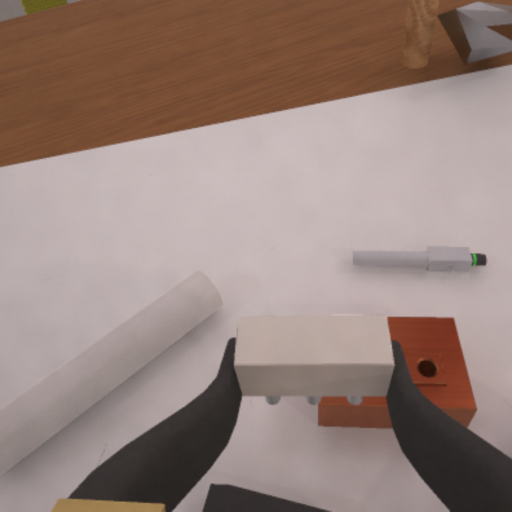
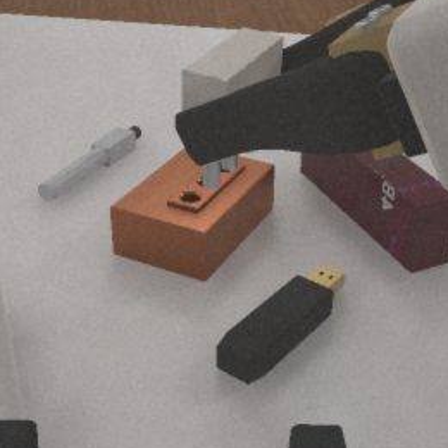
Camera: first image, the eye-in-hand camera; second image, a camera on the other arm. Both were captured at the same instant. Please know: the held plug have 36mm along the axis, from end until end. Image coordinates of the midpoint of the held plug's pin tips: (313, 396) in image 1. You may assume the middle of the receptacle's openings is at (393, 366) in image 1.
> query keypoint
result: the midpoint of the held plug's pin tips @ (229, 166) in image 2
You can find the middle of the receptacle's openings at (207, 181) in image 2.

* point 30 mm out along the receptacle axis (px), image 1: (403, 320)
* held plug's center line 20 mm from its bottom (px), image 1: (312, 367)
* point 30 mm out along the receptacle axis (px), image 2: (207, 100)
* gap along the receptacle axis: 24.7 mm
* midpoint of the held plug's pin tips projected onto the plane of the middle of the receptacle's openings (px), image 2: (229, 237)
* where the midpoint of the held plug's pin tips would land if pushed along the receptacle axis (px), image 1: (314, 429)
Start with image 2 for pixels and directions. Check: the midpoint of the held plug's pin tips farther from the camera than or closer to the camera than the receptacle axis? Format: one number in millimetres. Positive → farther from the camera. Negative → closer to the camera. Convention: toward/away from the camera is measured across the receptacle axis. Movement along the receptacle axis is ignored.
-35.7
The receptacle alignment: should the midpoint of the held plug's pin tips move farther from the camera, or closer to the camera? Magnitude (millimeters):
35.7 mm farther
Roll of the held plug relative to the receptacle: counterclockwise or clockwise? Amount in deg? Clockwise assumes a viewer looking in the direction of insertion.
1.8° counterclockwise
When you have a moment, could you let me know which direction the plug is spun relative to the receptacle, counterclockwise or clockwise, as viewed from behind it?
Counterclockwise
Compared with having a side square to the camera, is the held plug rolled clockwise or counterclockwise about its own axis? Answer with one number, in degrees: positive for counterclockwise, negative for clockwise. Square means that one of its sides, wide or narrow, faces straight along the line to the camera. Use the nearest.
-24.0
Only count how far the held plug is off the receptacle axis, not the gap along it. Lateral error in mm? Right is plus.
6.9 mm
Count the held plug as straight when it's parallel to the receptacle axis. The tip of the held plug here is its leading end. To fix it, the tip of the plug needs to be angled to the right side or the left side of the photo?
It needs to be angled to the right side.
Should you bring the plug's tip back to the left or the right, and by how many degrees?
The right, 2.5°
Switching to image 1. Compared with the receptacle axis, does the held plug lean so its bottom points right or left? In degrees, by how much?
0.4° left
